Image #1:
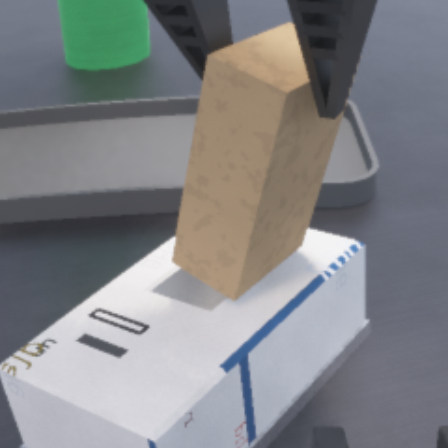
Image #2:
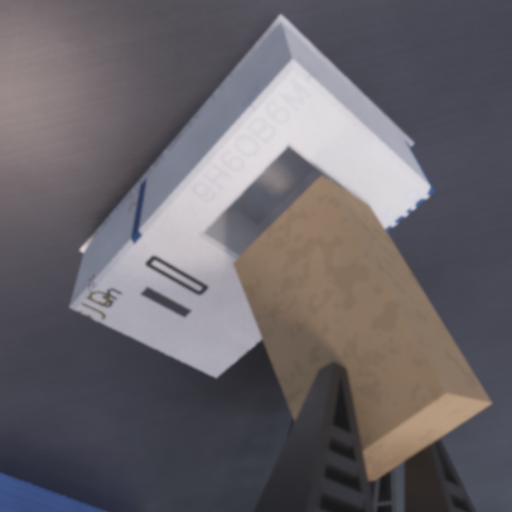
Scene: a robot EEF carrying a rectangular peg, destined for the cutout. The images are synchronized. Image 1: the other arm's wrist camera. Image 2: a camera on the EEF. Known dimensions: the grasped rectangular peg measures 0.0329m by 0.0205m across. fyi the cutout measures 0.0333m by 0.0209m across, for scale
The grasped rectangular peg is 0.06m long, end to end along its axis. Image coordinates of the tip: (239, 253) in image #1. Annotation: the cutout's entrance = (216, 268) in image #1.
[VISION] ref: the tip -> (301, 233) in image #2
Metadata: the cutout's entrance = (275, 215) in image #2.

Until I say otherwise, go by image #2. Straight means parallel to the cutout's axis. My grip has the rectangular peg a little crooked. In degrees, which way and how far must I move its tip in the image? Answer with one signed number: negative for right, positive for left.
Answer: -12.2°
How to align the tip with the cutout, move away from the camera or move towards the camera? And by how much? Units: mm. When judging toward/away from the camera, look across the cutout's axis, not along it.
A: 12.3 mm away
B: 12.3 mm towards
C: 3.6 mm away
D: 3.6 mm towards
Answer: D
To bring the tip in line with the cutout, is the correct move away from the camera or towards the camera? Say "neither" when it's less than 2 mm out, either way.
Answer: towards
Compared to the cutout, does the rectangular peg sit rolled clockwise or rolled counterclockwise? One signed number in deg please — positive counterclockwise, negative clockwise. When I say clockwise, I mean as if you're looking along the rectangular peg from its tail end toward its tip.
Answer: 0.0
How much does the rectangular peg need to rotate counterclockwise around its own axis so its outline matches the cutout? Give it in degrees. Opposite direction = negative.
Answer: 0.0
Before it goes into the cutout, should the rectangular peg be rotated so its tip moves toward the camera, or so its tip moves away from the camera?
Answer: It should be rotated so its tip moves away from the camera.
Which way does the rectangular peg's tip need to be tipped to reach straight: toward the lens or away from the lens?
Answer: Away from the lens, by 14.0°.
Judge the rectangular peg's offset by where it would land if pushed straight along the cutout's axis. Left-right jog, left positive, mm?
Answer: 6.0 mm
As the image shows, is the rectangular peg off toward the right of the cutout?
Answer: Yes
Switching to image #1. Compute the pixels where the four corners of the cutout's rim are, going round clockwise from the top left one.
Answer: (148, 288), (221, 234), (281, 249), (210, 308)
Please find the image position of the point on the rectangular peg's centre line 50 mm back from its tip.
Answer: (279, 91)
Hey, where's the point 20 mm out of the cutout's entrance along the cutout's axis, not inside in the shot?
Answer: (208, 203)
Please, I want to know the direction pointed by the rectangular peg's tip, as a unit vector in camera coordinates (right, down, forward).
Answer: [-0.19, 0.64, 0.75]
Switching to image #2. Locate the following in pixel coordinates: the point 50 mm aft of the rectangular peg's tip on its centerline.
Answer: (385, 400)
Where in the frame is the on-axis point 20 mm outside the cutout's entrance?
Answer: (282, 262)
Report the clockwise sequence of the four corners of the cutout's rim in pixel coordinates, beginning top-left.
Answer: (289, 147), (347, 194), (263, 272), (203, 235)
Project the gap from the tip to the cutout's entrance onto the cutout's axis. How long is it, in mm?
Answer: 5.2 mm
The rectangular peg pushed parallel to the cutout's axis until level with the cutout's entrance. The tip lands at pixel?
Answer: (299, 222)
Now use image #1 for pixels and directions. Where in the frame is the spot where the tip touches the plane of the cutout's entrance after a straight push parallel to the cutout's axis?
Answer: (240, 269)
